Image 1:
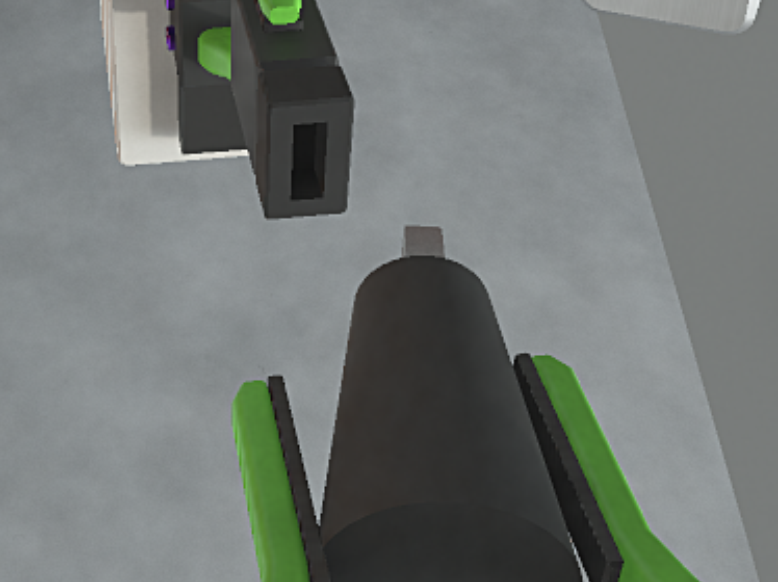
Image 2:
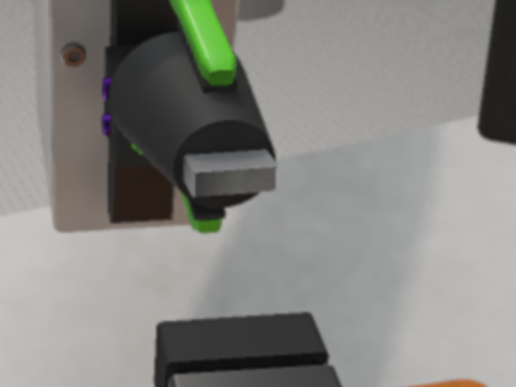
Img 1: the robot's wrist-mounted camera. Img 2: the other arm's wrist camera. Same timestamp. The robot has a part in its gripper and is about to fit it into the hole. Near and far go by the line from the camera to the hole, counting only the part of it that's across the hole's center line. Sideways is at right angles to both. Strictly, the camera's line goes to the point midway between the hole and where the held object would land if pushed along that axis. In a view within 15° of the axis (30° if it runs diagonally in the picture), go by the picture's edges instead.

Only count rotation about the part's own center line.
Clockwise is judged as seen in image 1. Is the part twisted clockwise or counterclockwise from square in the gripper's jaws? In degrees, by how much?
0°
